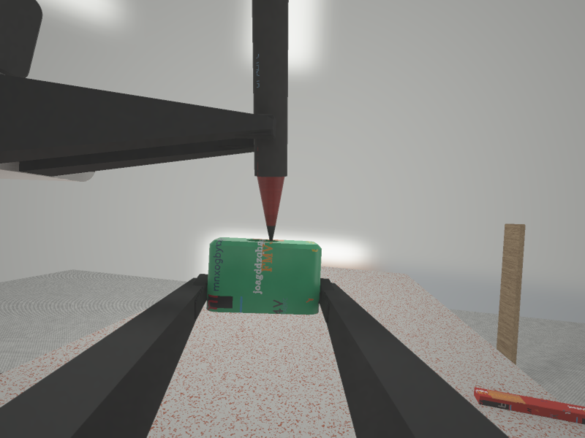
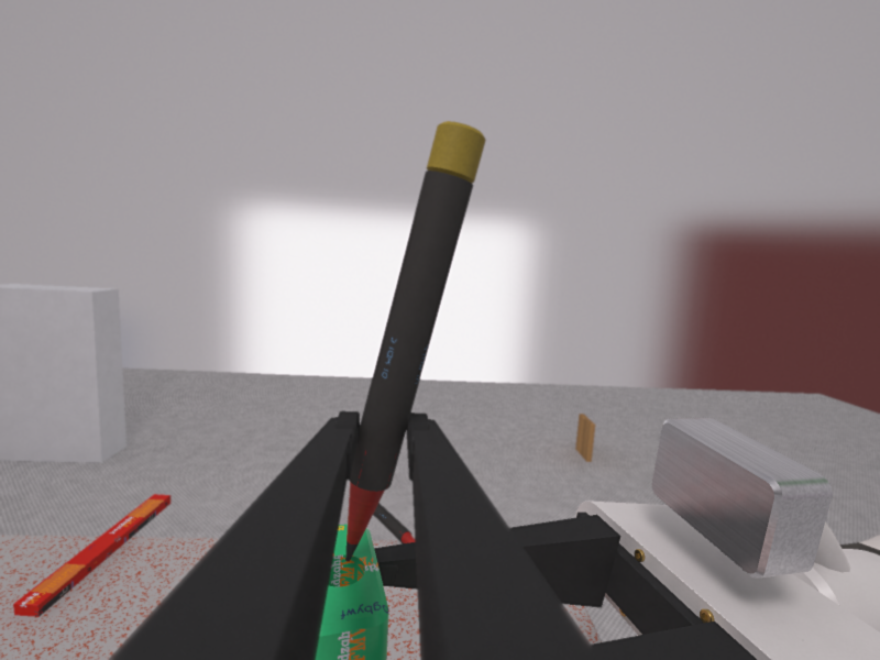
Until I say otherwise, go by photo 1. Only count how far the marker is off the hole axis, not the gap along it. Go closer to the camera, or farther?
Farther.

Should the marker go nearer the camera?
No

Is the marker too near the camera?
Yes

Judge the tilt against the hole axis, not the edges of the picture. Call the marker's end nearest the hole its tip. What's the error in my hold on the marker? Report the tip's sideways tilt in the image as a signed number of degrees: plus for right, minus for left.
3°

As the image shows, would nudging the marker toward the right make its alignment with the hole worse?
Yes

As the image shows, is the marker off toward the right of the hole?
Yes

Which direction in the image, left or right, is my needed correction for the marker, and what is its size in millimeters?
Left, 3.6 mm

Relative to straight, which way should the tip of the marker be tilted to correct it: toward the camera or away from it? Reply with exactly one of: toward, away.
toward

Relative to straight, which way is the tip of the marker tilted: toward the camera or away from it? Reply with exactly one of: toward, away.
away
